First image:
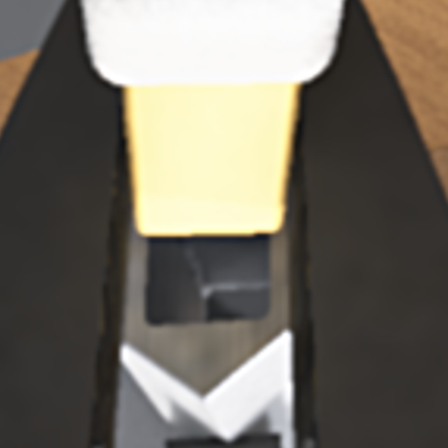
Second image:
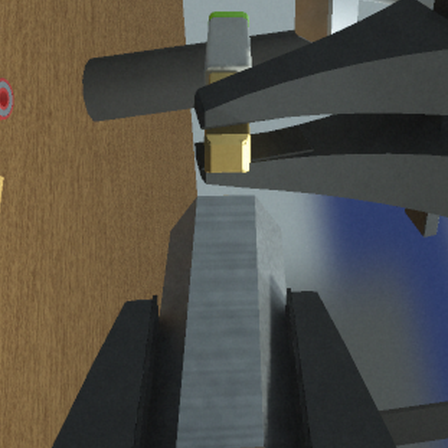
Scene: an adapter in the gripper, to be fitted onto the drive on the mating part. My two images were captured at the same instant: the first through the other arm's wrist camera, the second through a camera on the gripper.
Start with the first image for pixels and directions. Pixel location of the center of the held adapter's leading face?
[208, 244]
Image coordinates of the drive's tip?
[210, 155]
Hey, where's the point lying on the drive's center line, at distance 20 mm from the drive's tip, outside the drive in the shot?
[208, 225]
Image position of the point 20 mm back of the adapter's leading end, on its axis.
[230, 295]
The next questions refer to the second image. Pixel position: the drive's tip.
[227, 158]
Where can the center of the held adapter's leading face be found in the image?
[226, 228]
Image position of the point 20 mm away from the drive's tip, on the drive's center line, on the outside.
[226, 209]
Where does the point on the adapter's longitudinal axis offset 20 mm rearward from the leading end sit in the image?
[224, 314]
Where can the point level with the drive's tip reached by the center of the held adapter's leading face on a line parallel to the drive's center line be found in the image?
[227, 158]
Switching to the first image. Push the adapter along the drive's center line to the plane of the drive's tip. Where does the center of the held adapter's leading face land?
[210, 155]
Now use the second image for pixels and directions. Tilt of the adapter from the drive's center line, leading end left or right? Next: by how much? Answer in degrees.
0 deg
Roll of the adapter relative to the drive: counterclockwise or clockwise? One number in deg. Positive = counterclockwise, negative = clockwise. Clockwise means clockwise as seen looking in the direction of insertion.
0
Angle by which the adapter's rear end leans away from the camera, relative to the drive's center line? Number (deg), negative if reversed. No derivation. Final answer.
+8
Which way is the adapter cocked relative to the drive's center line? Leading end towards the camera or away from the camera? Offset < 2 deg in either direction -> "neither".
Towards
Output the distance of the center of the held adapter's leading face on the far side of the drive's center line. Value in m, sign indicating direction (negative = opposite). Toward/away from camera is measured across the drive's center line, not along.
0.0000
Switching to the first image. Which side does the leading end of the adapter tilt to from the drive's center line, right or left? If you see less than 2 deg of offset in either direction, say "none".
Left
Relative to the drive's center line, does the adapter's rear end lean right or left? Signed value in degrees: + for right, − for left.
+8
